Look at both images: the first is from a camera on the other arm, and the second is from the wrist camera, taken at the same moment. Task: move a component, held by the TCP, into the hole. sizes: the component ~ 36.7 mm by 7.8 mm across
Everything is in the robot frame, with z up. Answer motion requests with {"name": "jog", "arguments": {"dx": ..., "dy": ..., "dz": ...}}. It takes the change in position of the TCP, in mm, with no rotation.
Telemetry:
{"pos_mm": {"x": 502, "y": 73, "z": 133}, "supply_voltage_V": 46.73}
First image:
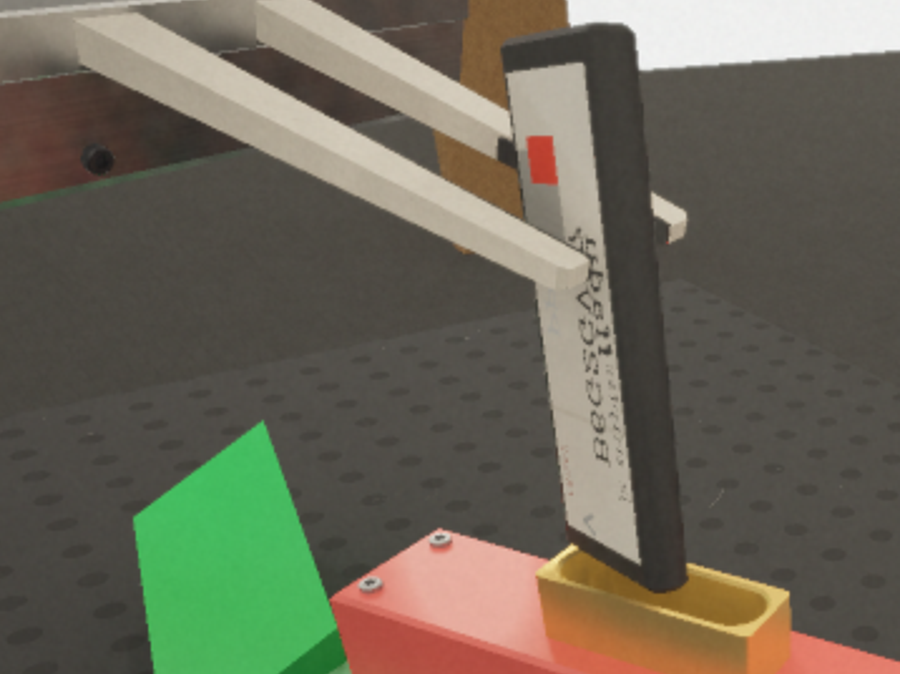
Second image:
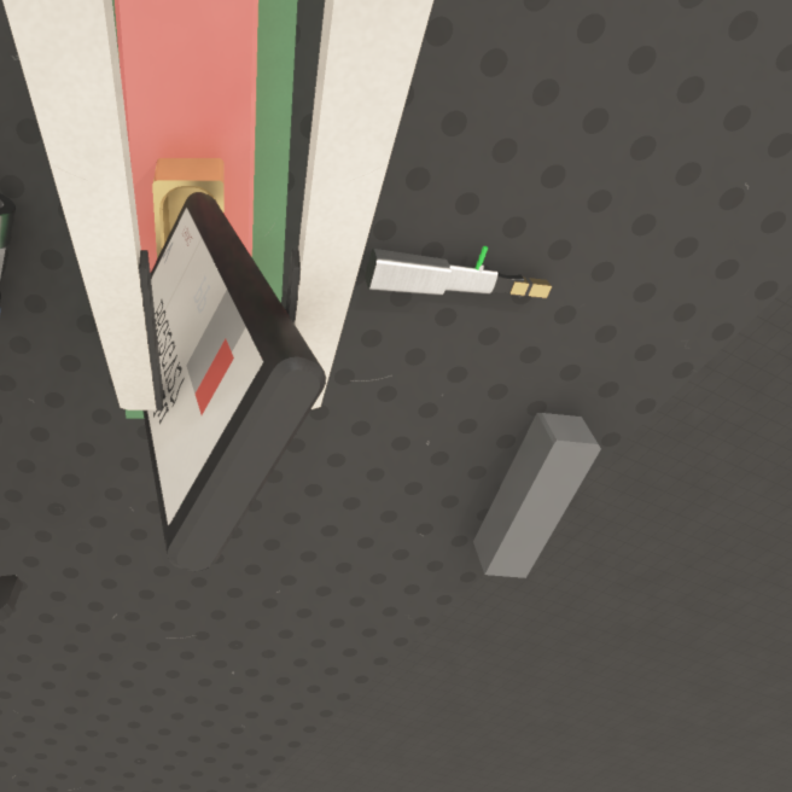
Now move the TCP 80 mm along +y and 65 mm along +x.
{"name": "jog", "arguments": {"dx": 65, "dy": 80, "dz": 0}}
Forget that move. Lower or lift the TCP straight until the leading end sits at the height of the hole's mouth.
{"name": "jog", "arguments": {"dx": 0, "dy": 0, "dz": -5}}
